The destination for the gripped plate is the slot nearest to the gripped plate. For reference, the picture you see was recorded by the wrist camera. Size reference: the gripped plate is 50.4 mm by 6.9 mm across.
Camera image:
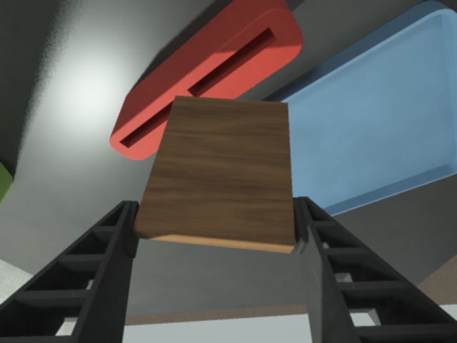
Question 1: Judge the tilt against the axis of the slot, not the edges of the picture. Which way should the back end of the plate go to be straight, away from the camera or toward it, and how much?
Toward the camera, 5 degrees.
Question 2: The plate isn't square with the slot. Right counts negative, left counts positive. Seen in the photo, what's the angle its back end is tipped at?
8°
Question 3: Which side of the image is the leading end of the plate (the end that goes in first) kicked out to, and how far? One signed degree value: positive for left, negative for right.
-8°
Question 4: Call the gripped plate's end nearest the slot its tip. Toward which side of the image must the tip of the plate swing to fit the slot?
Left
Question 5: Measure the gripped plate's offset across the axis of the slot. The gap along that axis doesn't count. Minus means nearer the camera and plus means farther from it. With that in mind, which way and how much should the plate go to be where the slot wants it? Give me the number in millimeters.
-6.0 mm
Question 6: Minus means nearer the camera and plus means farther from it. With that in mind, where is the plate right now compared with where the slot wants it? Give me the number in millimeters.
+6.0 mm
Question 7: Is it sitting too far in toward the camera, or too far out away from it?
Too far out away from it
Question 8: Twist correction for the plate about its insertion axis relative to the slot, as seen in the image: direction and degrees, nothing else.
counterclockwise 38°
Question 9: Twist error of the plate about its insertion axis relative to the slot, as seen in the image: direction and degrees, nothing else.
clockwise 38°
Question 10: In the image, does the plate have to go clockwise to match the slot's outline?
No.
